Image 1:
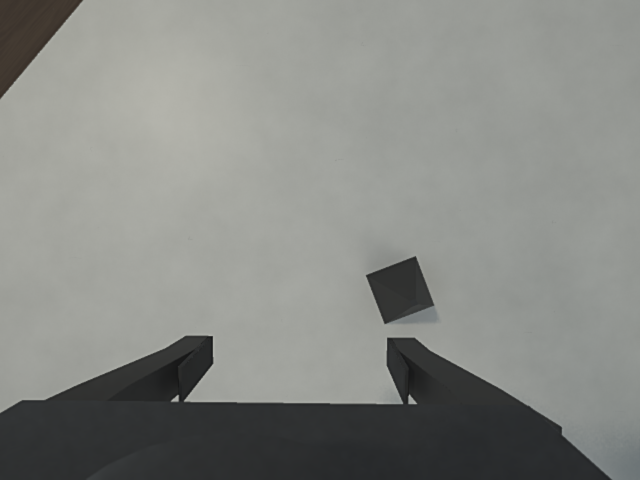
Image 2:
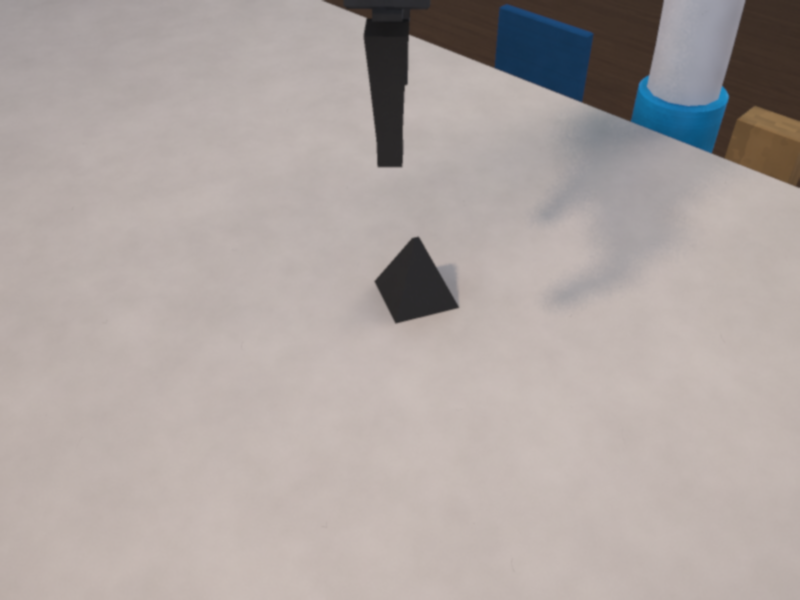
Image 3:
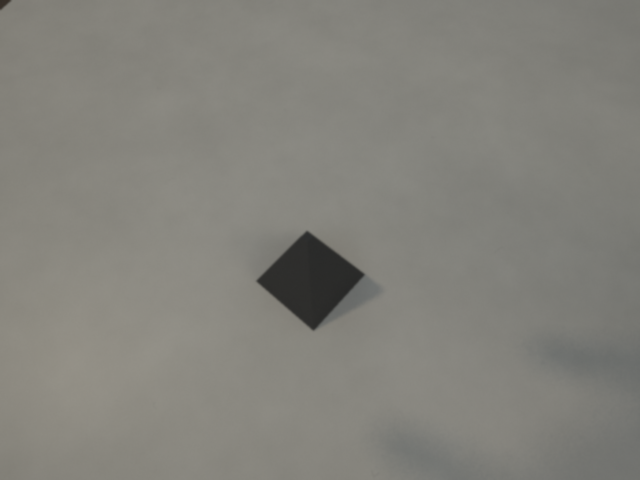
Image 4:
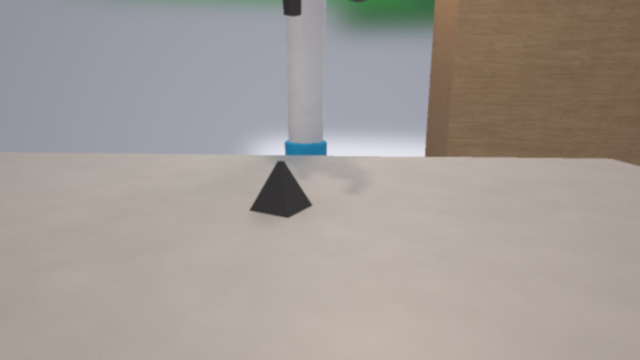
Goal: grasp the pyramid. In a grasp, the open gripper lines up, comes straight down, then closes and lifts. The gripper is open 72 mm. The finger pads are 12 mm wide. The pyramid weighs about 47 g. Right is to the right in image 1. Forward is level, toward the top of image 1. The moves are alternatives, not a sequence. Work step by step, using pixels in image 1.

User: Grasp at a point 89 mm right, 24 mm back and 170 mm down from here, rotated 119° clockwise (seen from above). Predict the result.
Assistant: Open fingertips: [392, 343] and [433, 274]
Their height above the table: 26 mm
Way in: clear.
The fingers overlap it by 24 mm from their tips.
They meet a corner or a slope.
That's too steep for friction to hold.
Answer: It slips out as the fingers close.

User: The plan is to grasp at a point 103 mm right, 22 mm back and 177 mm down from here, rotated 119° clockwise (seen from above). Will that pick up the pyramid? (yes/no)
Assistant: Open fingertips: [406, 339] and [447, 271]
Their height above the table: 19 mm
Way in: clear.
The fingers overlap it by 12 mm from their tips.
They meet a corner or a slope.
That's too steep for friction to hold.
Answer: no
